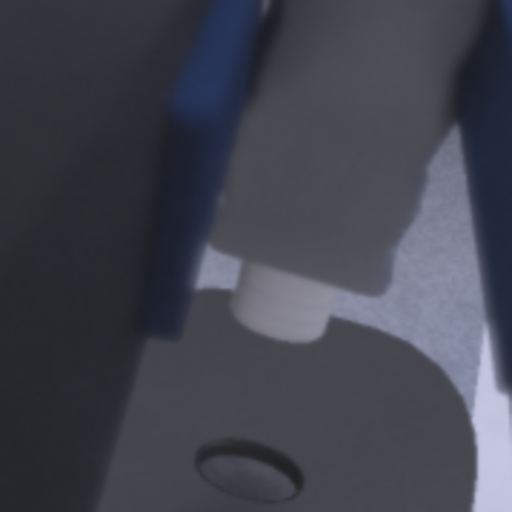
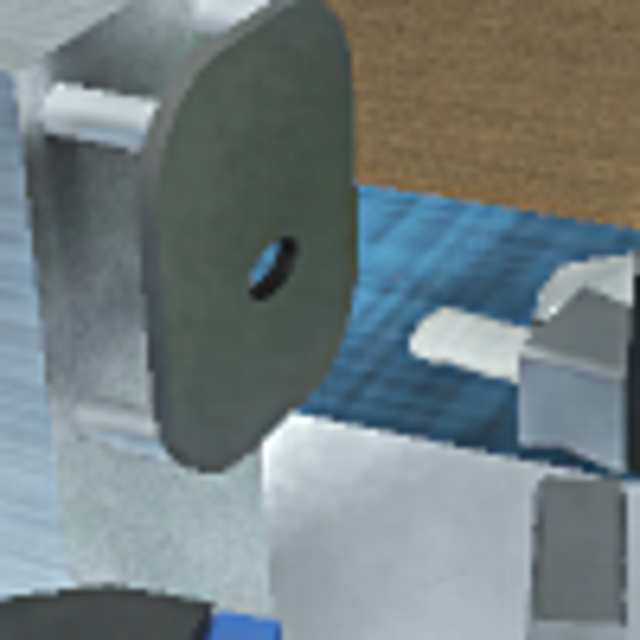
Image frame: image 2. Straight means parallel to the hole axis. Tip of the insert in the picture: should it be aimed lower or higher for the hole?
lower
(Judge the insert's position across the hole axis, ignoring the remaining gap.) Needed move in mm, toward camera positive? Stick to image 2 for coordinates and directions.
2.4 mm
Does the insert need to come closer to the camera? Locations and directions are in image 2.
Yes.
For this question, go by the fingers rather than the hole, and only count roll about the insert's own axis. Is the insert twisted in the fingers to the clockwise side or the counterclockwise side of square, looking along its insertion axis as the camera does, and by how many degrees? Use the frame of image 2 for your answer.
the clockwise side, 6 degrees
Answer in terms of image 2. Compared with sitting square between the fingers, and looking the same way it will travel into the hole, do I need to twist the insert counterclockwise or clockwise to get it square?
counterclockwise
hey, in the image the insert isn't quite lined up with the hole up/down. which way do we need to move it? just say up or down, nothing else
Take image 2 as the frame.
up
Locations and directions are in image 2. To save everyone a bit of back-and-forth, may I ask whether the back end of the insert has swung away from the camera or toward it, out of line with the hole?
Toward
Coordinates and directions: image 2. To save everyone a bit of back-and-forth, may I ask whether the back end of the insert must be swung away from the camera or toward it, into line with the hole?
Away
